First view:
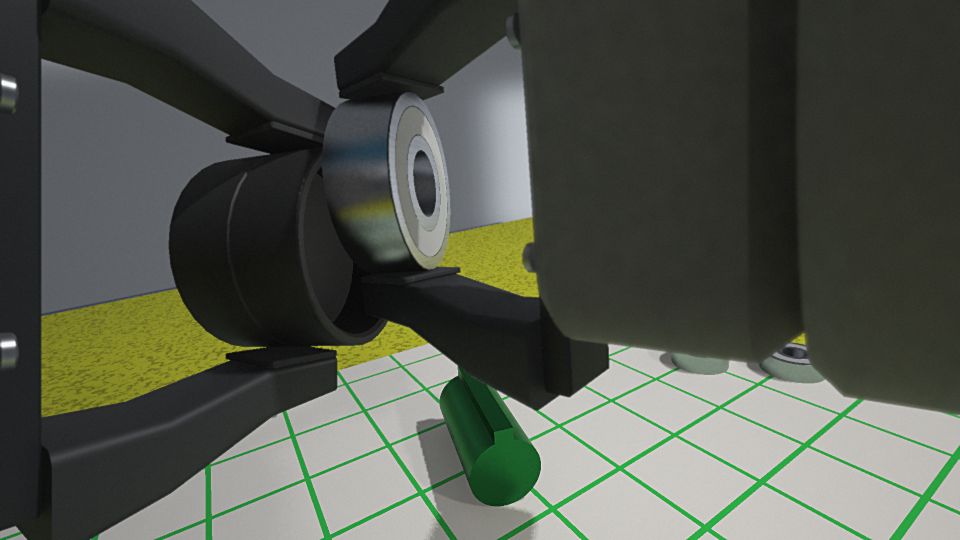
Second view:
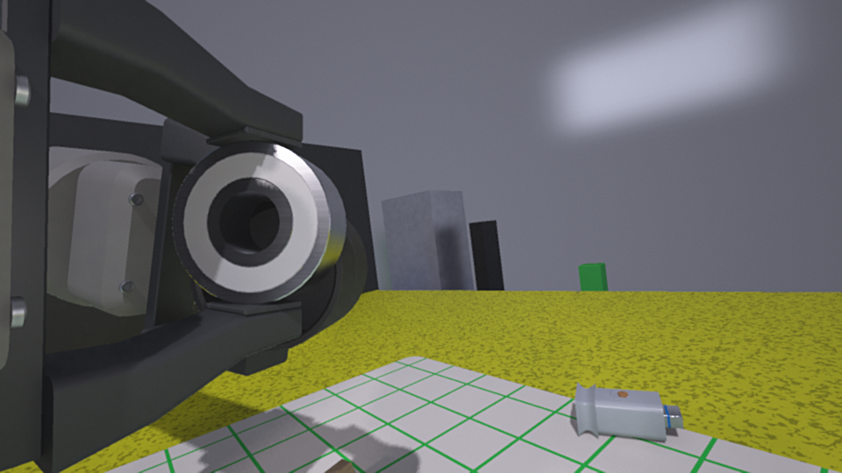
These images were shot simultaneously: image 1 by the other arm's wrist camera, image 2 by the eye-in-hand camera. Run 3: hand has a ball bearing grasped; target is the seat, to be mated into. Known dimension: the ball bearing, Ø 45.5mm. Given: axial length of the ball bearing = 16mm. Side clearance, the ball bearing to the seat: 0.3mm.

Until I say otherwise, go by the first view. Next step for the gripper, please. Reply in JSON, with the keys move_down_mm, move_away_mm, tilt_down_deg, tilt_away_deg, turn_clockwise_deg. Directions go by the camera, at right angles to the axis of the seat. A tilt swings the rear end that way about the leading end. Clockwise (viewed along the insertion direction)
{"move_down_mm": 14.6, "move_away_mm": -5.3, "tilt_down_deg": 0, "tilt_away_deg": -1, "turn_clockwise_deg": 0}
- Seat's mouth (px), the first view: (360, 246)
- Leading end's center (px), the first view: (370, 189)
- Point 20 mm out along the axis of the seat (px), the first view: (431, 241)
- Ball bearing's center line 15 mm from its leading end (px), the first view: (423, 184)
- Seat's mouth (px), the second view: (264, 271)
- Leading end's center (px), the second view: (275, 225)
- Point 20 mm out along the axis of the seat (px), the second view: (226, 276)
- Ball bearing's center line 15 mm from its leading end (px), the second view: (250, 222)
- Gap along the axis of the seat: 2.3 mm
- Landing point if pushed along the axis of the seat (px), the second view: (279, 226)
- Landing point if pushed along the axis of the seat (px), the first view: (363, 190)
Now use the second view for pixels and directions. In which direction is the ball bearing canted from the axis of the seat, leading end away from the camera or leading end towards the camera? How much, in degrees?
Away, 0.9 degrees
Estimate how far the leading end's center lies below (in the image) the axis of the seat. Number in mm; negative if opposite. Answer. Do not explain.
-14.7
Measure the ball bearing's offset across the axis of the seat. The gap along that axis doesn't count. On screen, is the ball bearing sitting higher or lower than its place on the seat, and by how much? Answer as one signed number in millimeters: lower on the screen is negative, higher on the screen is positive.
+14.7 mm
